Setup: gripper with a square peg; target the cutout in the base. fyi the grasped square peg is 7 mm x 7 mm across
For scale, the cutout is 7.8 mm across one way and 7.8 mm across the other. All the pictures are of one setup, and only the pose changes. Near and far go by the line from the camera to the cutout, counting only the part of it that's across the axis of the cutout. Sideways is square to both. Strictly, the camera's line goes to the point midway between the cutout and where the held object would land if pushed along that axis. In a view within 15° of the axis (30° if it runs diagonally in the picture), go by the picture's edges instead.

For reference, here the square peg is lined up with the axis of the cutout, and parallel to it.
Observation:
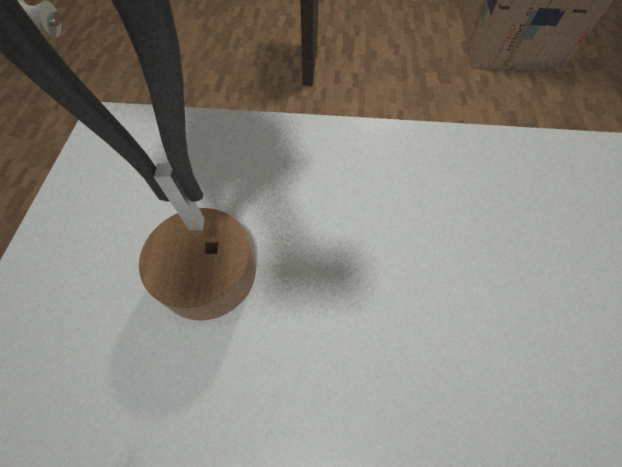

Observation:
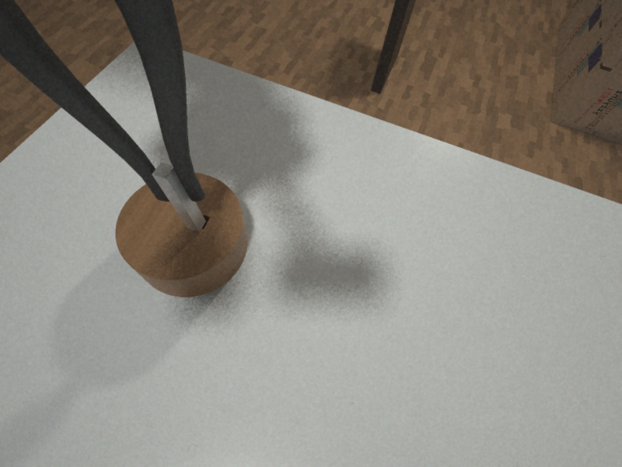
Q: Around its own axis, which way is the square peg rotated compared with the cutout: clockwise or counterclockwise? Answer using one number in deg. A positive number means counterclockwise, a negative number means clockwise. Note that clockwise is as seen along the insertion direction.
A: -2.2

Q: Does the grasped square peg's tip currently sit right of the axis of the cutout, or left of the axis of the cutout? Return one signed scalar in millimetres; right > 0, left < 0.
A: -2
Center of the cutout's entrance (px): [200, 220]
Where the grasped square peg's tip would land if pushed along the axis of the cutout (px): [197, 225]
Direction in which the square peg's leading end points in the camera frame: [0.00, 0.48, 0.88]
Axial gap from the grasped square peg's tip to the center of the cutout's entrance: 0 mm

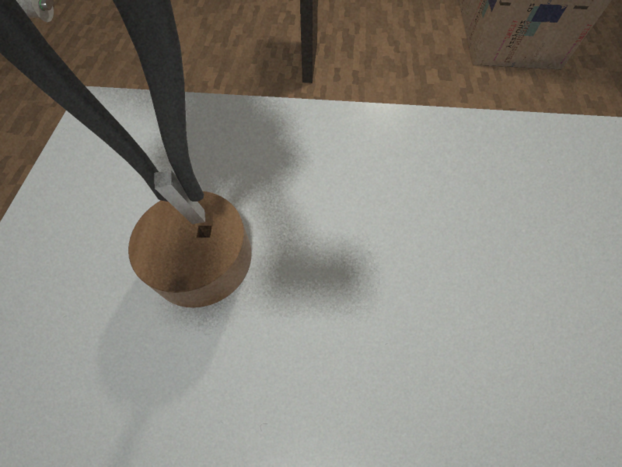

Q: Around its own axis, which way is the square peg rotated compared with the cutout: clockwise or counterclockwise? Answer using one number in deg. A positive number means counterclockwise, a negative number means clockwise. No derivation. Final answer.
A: 9.3

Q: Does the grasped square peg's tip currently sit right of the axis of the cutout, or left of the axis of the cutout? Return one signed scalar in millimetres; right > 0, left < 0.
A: 1
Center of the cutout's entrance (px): [204, 231]
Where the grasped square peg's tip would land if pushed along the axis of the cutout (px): [206, 231]
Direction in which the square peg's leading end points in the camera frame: [0.00, 0.30, 0.95]
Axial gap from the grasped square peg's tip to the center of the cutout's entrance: 17 mm

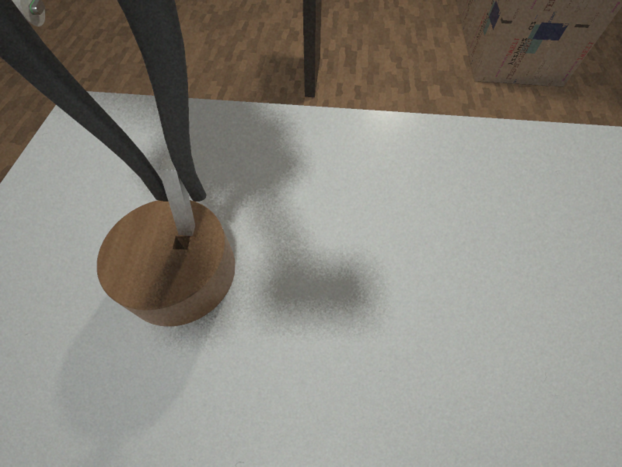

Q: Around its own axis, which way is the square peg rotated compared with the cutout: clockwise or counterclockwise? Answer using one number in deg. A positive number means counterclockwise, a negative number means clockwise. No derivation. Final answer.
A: 0.8

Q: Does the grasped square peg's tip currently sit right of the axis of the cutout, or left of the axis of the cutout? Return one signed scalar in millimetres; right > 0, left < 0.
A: 6
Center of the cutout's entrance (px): [181, 242]
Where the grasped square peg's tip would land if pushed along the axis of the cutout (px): [189, 234]
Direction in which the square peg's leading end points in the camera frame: [-0.13, 0.60, 0.79]
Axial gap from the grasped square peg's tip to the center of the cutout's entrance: 4 mm

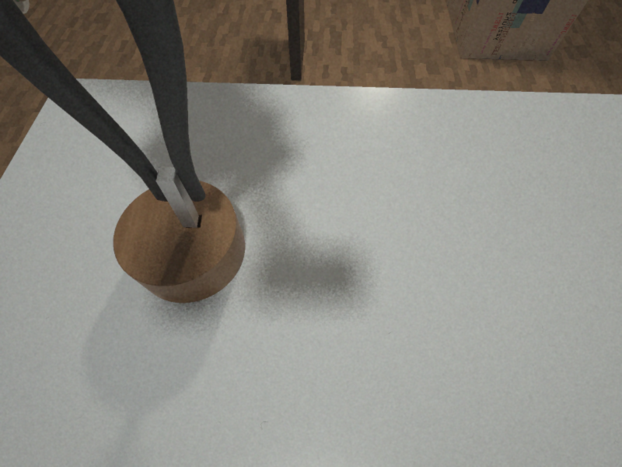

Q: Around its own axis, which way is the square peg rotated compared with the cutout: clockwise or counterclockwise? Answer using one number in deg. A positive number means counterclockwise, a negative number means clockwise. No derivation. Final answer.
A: -2.3

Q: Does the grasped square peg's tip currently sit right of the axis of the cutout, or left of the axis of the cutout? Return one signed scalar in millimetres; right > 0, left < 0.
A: -1
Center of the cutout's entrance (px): [193, 221]
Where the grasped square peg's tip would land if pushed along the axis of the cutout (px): [193, 224]
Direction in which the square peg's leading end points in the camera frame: [-0.10, 0.40, 0.91]
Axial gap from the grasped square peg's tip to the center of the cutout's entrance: 4 mm

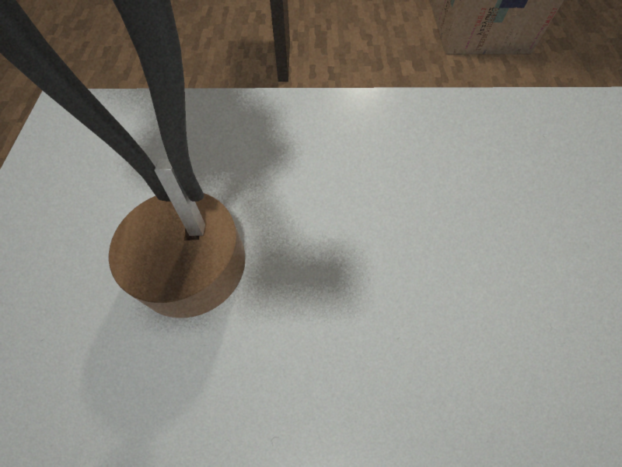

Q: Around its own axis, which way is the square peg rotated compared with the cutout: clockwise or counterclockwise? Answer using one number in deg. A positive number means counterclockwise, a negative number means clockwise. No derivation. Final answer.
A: -5.0

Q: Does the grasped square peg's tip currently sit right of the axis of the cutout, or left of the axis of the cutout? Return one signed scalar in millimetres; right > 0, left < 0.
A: 3
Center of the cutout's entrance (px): [192, 233]
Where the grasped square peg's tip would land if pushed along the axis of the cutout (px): [198, 232]
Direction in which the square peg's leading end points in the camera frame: [0.03, 0.60, 0.80]
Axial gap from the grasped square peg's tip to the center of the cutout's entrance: 2 mm
